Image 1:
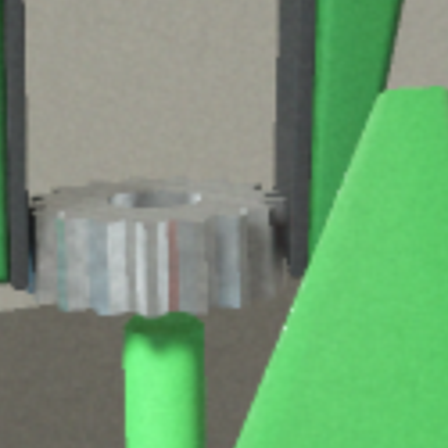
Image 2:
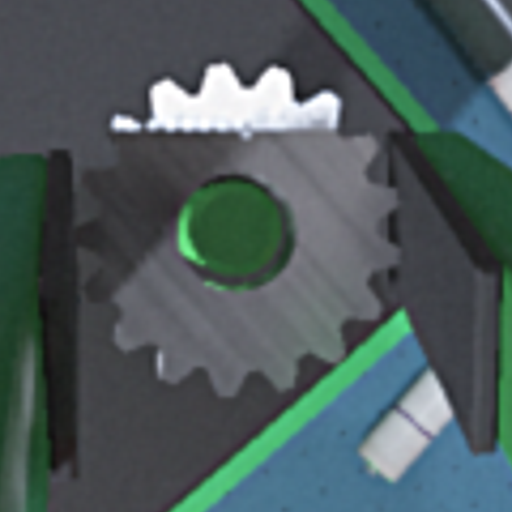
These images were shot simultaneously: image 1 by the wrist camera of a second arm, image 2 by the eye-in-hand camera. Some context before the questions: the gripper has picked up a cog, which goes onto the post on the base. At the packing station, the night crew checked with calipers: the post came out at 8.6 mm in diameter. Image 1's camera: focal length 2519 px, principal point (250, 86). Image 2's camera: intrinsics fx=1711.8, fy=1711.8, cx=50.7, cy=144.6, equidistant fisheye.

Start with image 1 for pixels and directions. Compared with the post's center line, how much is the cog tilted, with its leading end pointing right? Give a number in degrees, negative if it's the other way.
0
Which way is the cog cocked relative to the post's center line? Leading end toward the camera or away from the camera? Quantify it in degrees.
0 degrees
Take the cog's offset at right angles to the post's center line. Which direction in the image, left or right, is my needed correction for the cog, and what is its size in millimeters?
Right, 0.6 mm
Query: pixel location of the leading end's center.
(156, 286)
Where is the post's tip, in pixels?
(163, 317)
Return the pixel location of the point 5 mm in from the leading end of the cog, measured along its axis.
(155, 240)
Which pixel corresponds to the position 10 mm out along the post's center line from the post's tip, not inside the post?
(161, 224)
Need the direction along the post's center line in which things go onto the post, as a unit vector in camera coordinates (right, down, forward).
[0.02, 0.99, 0.14]
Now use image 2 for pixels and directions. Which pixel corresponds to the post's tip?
(235, 228)
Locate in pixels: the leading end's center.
(230, 230)
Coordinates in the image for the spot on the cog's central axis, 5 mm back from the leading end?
(234, 231)
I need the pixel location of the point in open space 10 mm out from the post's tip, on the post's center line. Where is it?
(243, 229)
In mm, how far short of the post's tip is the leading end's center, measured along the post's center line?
3.3 mm
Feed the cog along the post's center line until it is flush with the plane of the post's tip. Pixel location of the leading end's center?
(228, 229)
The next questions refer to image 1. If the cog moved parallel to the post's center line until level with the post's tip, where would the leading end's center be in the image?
(157, 317)
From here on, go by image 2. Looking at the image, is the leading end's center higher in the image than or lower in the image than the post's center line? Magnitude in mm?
0.1 mm lower
